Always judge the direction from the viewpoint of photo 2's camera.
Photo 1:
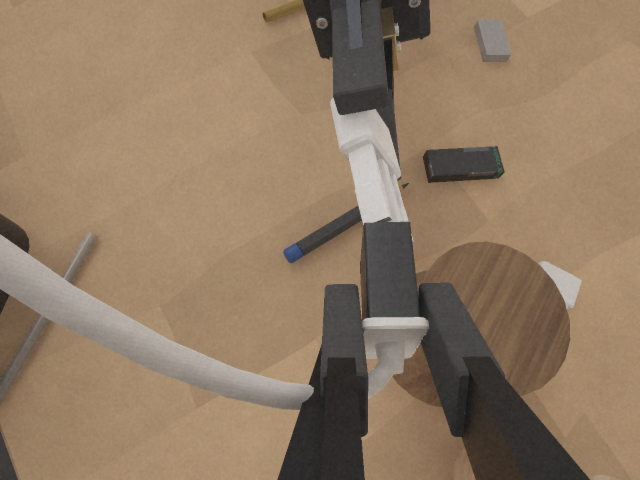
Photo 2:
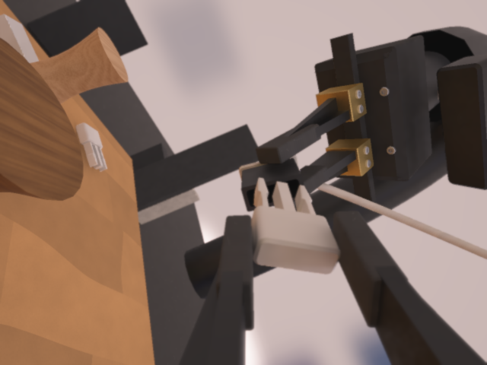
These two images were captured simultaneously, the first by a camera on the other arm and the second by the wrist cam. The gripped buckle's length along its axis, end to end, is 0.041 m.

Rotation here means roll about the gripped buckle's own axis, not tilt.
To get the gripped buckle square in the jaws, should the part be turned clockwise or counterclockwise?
counterclockwise
